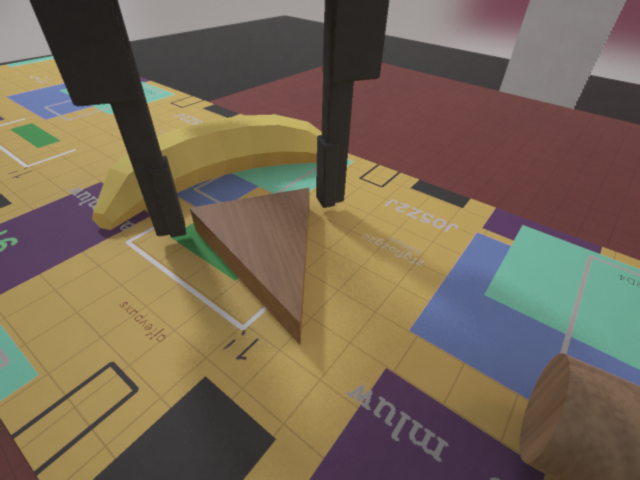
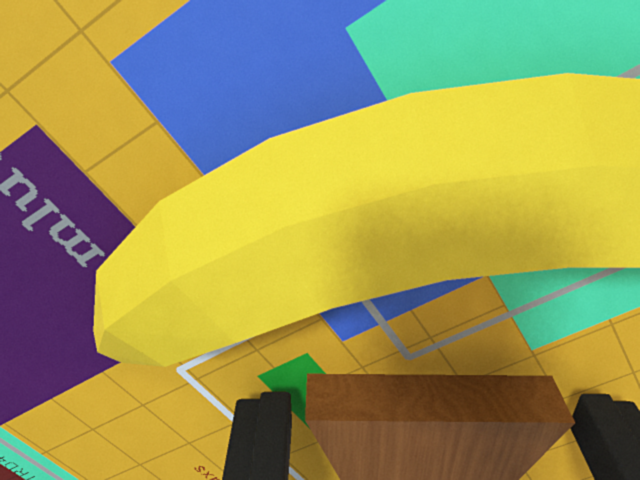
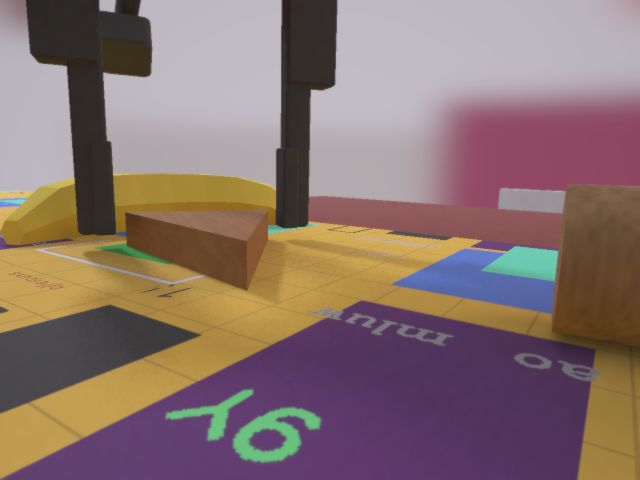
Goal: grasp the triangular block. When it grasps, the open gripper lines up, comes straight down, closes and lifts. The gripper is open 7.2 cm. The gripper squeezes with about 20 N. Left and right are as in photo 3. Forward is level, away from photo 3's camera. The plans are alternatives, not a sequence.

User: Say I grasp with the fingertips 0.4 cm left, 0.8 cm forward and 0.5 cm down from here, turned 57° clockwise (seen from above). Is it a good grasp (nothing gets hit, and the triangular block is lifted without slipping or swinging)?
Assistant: No.

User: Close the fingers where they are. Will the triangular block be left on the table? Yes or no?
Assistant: No

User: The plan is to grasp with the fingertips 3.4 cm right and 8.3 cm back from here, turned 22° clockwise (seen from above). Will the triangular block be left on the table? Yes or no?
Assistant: Yes

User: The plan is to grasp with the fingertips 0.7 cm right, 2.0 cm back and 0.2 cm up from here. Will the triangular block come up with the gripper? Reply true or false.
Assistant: true

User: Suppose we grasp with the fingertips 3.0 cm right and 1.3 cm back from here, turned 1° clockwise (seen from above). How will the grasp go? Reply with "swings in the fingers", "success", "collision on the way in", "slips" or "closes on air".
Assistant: collision on the way in

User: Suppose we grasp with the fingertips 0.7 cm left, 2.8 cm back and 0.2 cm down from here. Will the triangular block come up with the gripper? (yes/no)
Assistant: no
